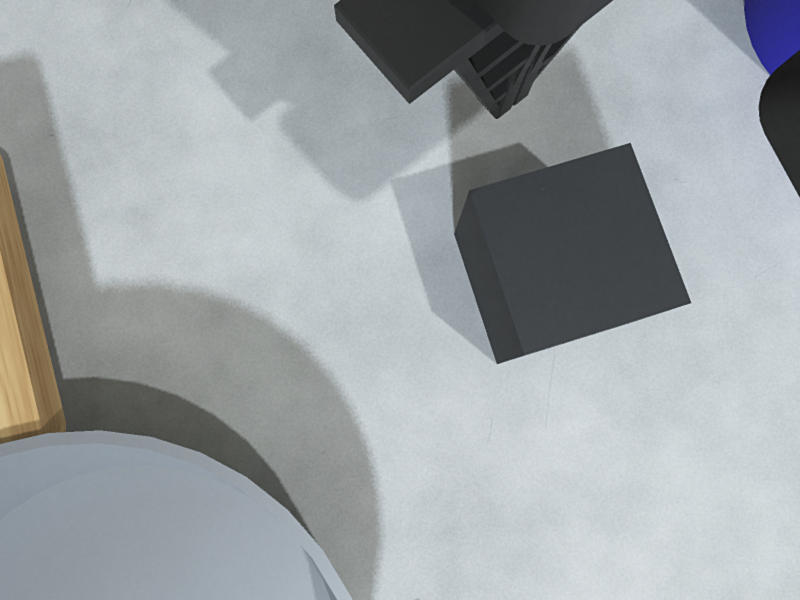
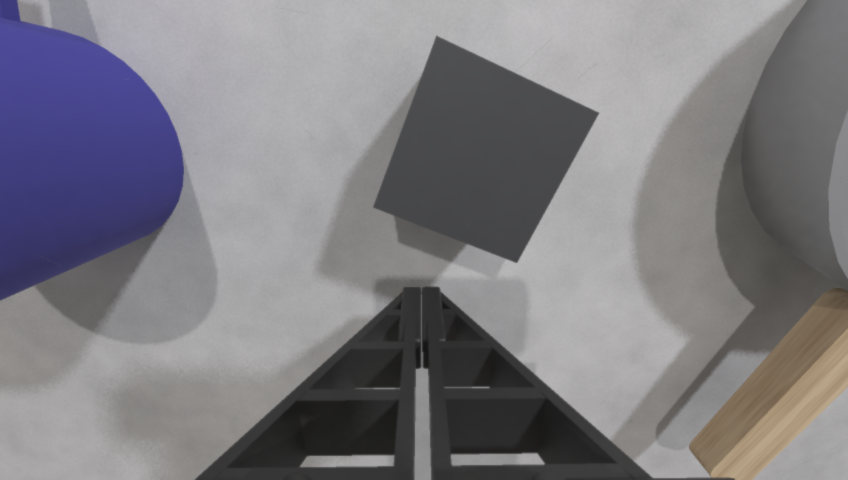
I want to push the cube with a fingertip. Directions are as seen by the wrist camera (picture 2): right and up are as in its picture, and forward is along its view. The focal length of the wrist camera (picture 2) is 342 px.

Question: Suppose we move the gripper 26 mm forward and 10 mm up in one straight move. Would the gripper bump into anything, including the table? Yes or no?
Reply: No

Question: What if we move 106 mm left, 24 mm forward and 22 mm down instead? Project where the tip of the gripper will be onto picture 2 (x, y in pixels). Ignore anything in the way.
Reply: (181, 339)

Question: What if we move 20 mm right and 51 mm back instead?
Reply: (510, 338)
